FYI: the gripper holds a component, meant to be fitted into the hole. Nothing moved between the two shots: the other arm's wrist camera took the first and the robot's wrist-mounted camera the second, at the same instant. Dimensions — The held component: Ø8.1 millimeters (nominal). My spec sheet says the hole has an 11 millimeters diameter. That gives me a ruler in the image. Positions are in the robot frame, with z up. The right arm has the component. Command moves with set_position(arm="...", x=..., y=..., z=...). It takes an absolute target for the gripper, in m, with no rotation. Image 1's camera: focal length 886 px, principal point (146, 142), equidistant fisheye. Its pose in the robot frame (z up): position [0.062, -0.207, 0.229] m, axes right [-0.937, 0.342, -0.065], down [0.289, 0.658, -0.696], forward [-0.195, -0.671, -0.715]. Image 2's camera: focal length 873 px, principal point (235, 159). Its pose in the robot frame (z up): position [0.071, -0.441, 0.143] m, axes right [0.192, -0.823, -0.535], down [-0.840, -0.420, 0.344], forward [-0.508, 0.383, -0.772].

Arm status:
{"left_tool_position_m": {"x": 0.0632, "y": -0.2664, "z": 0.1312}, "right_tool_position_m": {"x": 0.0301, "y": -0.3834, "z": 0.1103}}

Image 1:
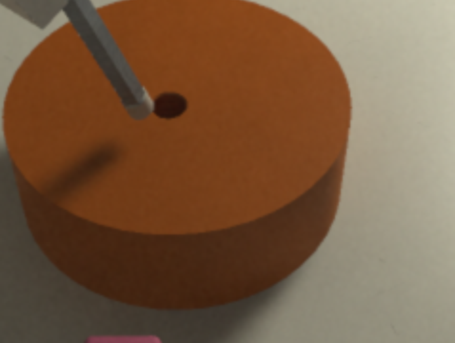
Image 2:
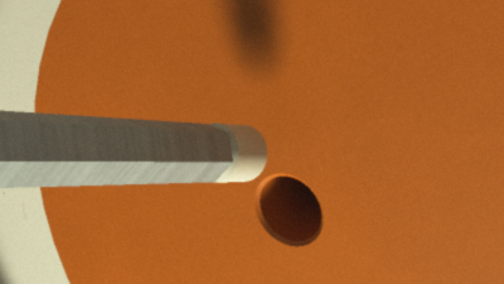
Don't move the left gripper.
set_position(arm="left", x=0.0632, y=-0.2664, z=0.1312)

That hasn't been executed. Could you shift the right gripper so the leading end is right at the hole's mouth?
set_position(arm="right", x=0.0196, y=-0.3890, z=0.1033)
